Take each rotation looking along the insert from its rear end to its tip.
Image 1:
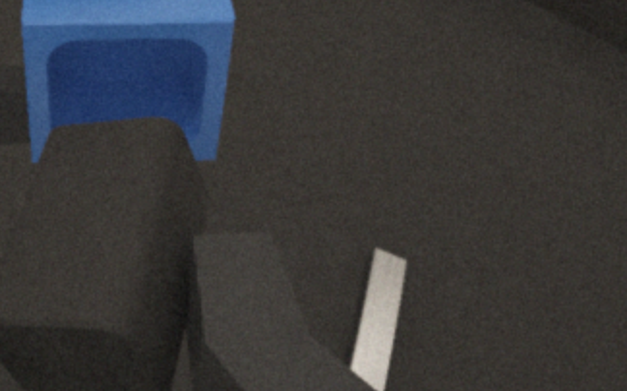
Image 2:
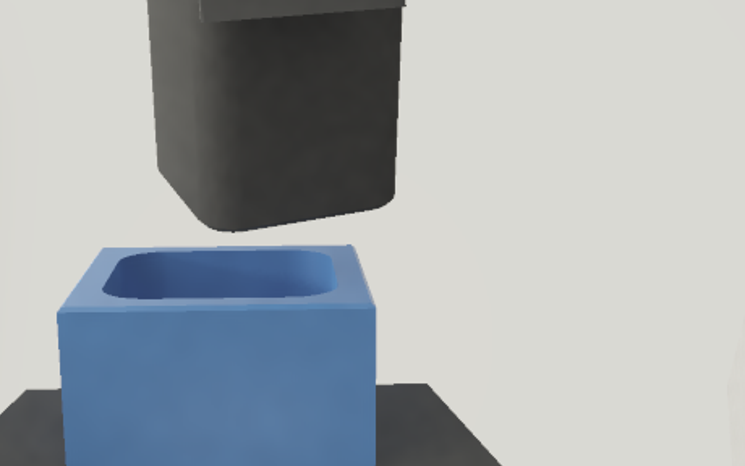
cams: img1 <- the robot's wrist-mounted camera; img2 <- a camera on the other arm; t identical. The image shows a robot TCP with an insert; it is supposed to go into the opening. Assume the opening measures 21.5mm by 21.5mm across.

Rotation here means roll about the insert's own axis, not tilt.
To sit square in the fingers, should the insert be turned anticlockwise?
no
